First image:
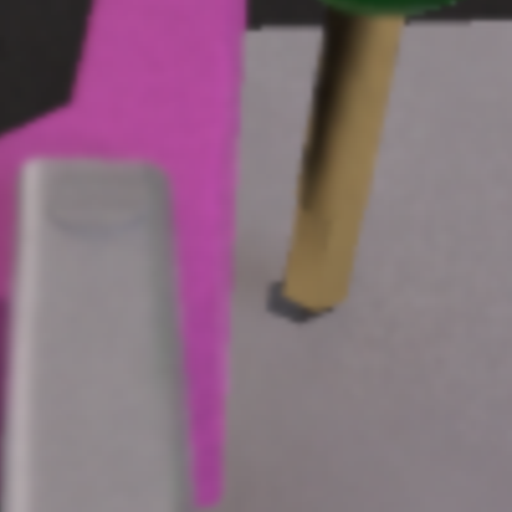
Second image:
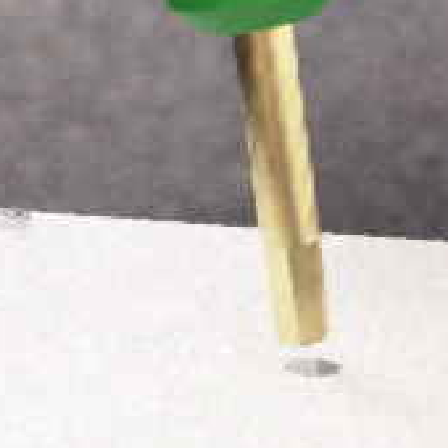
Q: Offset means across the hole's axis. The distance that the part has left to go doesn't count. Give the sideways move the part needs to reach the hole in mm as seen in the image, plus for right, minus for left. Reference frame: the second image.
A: +0.9 mm
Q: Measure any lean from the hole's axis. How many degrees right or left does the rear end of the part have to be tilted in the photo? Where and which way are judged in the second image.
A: 11° right.
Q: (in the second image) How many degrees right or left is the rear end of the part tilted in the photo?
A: 11° left.
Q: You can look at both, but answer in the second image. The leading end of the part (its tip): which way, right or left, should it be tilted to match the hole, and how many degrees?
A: Left, 11°
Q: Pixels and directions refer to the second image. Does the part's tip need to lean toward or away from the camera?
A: It needs to lean away from the camera.
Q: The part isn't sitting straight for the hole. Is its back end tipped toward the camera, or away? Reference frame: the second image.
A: Away
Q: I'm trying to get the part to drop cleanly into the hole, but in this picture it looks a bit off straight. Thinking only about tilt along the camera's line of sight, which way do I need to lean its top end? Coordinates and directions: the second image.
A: Toward the camera
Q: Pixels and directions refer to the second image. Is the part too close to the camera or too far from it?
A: Too far
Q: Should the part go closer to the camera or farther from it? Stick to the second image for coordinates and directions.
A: Closer
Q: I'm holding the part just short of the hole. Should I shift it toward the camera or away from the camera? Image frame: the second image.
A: I should shift it toward the camera.
